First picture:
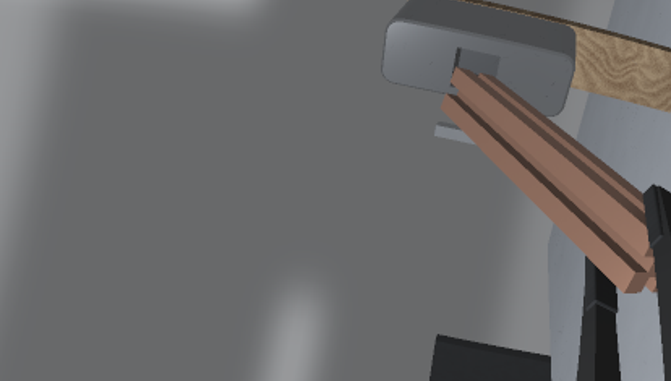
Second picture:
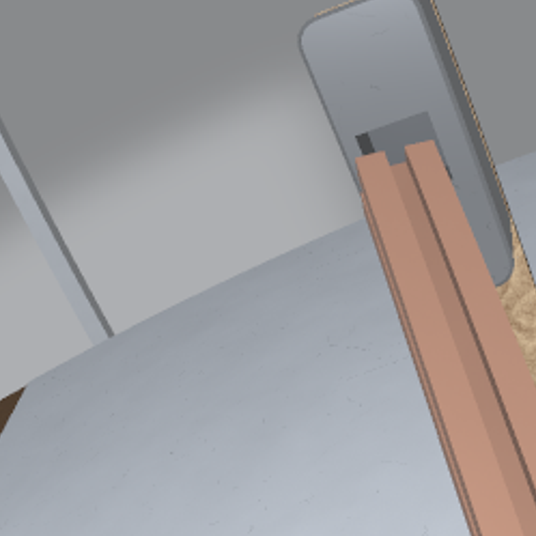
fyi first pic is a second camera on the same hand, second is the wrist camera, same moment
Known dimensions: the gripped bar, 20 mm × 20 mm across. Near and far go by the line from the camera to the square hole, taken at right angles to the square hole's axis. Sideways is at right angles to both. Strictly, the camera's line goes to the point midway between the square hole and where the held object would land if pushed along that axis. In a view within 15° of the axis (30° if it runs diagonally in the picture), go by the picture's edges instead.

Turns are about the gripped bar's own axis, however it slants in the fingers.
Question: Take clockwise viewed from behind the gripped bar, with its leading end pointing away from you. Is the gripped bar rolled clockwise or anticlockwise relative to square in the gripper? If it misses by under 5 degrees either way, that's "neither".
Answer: neither
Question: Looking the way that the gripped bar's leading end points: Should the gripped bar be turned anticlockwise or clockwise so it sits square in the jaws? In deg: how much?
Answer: Clockwise, 1 degree
